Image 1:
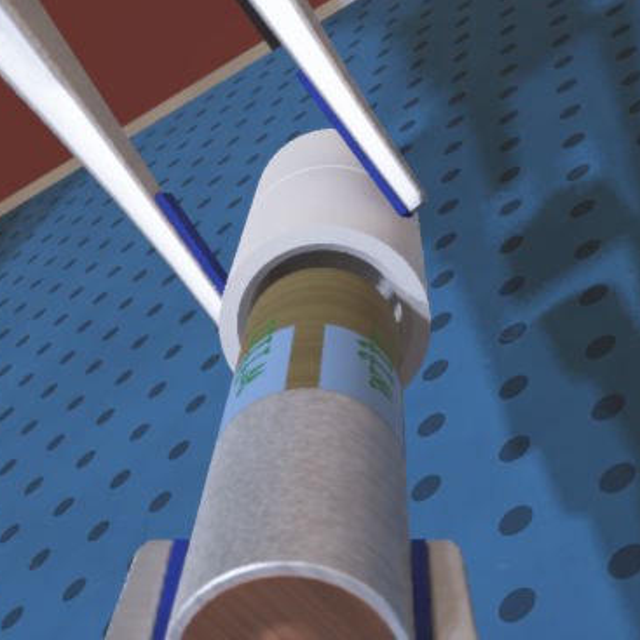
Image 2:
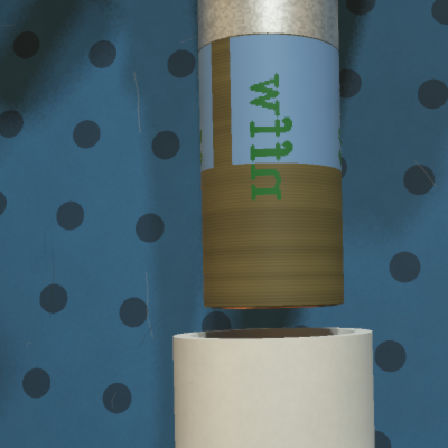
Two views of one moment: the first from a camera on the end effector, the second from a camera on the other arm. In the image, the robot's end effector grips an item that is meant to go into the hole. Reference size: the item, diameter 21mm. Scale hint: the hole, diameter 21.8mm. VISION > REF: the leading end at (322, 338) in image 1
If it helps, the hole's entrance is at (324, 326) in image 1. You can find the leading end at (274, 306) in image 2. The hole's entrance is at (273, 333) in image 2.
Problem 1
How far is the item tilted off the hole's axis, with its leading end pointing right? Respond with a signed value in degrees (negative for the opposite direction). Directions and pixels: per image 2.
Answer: 0
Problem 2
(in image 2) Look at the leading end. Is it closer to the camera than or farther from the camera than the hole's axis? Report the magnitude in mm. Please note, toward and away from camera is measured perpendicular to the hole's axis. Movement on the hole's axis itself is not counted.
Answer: 0 mm
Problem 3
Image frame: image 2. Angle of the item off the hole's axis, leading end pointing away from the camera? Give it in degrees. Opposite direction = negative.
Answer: 0
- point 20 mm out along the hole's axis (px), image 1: (319, 388)
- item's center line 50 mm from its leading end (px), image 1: (302, 540)
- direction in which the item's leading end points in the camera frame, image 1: [0.01, -0.29, 0.96]
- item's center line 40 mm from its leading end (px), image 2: (268, 40)
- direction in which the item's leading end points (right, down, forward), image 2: [0.02, 1.00, 0.00]
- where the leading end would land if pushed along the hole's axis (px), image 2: (274, 333)
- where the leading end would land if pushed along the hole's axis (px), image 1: (323, 327)
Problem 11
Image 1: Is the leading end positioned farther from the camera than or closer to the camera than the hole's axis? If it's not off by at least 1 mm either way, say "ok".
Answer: ok
